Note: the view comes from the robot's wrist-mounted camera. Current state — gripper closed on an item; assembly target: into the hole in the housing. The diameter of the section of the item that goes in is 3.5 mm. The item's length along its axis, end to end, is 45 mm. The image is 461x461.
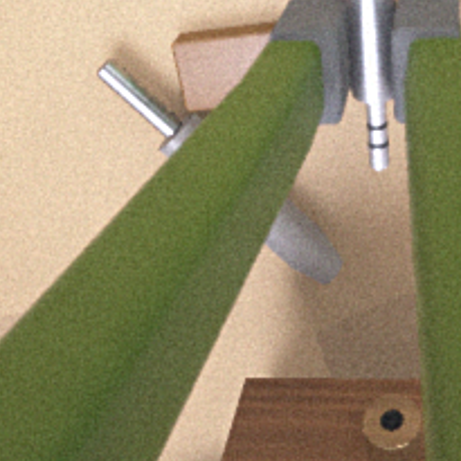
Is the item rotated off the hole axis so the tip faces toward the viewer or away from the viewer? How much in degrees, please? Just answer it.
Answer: away, 1°

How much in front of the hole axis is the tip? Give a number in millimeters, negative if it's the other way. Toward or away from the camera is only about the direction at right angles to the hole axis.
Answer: -15.4

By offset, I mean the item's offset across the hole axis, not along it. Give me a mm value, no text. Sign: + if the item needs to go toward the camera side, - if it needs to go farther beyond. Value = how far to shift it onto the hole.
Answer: 15.4

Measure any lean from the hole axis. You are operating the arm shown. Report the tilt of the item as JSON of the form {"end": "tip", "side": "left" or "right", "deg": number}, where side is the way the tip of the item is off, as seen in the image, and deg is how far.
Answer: {"end": "tip", "side": "right", "deg": 2}
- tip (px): (379, 165)
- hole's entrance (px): (392, 420)
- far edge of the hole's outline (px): (391, 409)
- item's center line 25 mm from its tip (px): (372, 29)
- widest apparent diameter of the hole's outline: 25 px
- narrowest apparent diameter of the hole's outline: 22 px

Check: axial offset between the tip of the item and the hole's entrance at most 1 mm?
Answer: no
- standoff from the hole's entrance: 35.7 mm
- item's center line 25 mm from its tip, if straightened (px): (376, 27)
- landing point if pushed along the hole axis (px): (383, 342)
